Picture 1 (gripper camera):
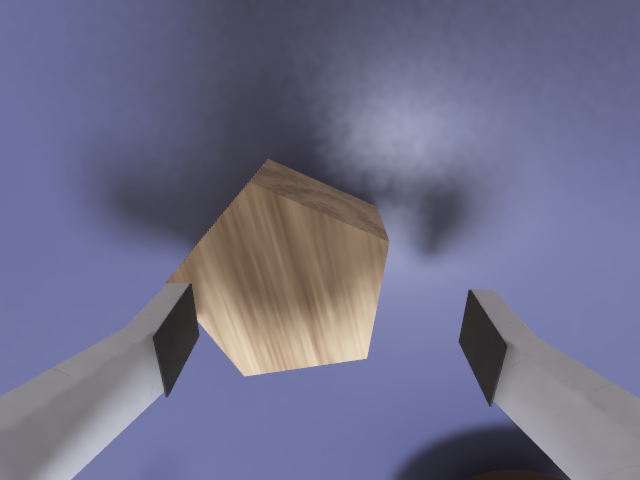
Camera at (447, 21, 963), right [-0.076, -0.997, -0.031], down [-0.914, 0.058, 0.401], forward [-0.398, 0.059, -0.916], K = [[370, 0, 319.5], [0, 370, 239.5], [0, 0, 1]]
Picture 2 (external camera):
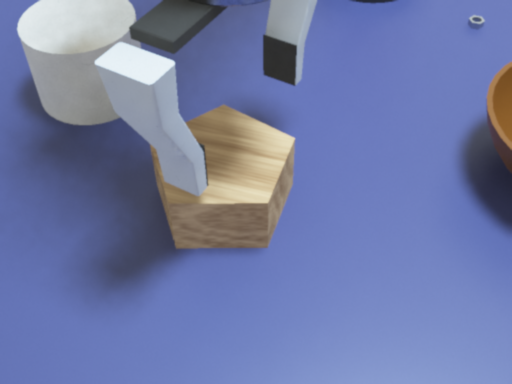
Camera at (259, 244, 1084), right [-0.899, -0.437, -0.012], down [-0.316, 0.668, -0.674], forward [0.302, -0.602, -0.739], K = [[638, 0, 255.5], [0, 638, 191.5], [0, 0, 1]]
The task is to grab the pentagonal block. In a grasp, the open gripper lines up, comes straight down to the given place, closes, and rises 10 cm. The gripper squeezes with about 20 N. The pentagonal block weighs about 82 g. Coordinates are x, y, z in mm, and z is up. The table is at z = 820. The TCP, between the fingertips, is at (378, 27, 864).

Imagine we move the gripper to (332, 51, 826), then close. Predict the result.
The fingers miss it, and close on air.

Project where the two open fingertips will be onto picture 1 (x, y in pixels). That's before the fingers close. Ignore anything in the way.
(193, 348) and (376, 352)

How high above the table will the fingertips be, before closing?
6 mm

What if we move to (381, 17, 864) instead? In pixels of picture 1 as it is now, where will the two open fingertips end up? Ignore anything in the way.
(223, 300) and (495, 306)

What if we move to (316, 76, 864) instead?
(107, 446) and (322, 453)

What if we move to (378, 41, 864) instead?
(152, 312) and (416, 318)

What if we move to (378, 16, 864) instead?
(227, 309) and (498, 315)

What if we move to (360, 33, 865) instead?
(188, 357) and (442, 363)

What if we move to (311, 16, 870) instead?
(253, 467) and (483, 475)

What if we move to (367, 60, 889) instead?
(59, 401) and (367, 410)
